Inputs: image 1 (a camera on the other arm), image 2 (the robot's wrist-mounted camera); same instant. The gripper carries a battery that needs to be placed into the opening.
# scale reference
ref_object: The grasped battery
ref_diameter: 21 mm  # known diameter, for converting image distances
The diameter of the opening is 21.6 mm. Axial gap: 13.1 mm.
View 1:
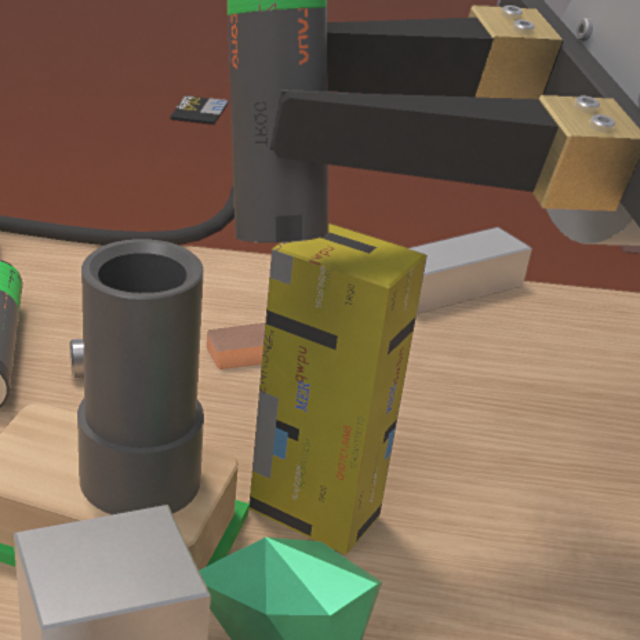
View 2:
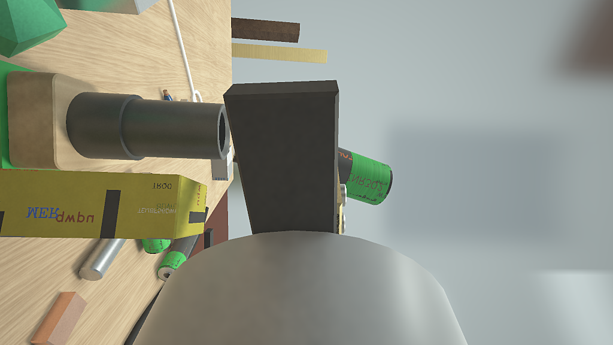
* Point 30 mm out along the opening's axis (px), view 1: (144, 148)
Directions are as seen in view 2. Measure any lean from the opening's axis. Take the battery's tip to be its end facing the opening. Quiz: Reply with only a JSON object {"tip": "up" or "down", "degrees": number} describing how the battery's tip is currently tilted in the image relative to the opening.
{"tip": "up", "degrees": 17}
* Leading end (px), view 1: (281, 236)
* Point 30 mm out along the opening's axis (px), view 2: (281, 134)
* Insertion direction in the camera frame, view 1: [0.00, 0.81, 0.58]
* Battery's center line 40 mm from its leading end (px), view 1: (277, 51)
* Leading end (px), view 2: (239, 137)
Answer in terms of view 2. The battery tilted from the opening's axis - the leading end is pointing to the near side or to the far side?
Near side
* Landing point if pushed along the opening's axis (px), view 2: (207, 136)
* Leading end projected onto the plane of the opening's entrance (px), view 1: (276, 287)
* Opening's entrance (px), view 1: (142, 266)
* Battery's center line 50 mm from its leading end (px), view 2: (344, 172)
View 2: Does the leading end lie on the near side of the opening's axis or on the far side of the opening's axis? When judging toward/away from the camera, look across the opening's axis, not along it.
Near side
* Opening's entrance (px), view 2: (224, 132)
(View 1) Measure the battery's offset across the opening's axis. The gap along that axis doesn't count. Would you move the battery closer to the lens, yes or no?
No
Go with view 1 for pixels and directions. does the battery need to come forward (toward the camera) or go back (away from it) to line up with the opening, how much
back, 7 mm
